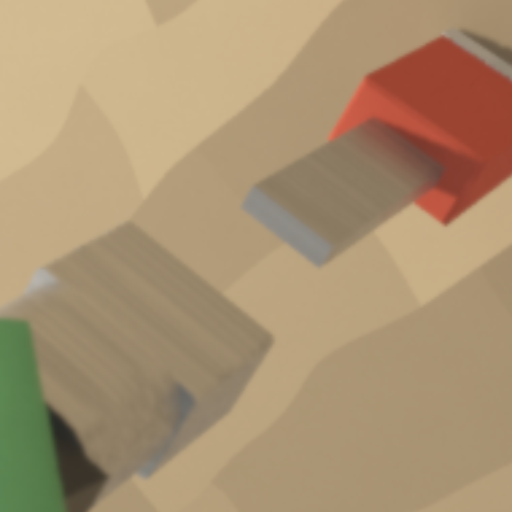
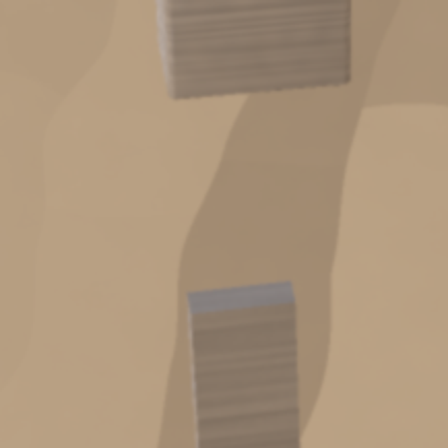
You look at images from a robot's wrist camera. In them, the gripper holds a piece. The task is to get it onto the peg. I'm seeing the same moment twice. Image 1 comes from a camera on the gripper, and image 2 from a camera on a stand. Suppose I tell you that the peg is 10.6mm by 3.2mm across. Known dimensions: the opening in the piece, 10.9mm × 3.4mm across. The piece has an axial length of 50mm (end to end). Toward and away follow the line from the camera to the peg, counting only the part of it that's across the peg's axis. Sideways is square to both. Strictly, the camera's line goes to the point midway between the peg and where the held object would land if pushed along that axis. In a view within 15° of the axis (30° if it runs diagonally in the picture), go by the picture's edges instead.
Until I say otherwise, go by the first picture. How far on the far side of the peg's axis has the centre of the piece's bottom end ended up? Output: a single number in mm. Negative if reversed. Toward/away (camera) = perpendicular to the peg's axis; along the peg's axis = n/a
-2.9

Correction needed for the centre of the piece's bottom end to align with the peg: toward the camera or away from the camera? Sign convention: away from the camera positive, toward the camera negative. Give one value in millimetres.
+2.9

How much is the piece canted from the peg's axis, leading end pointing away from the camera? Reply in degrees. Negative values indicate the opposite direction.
+2

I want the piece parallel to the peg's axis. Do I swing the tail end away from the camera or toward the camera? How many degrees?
away, 2 degrees
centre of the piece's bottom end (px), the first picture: [177, 315]
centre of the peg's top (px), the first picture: [286, 226]
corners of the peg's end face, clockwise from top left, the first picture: [253, 185], [333, 246], [319, 268], [240, 207]
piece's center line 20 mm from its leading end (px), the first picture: [61, 392]
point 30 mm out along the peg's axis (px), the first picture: [138, 320]
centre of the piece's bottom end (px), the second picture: [253, 62]
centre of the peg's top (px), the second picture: [241, 297]
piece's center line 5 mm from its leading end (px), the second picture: [253, 19]
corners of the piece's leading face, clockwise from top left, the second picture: [157, 38], [336, 23], [351, 86], [169, 102]
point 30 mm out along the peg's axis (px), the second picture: [230, 66]
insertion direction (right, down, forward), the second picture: [0.00, 0.68, 0.73]
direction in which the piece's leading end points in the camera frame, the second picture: [-0.01, 0.71, 0.71]
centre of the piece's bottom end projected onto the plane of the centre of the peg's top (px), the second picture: [262, 279]
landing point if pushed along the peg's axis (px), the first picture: [313, 225]

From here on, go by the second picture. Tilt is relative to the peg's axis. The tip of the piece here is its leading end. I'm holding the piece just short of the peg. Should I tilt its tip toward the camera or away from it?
Away from the camera.
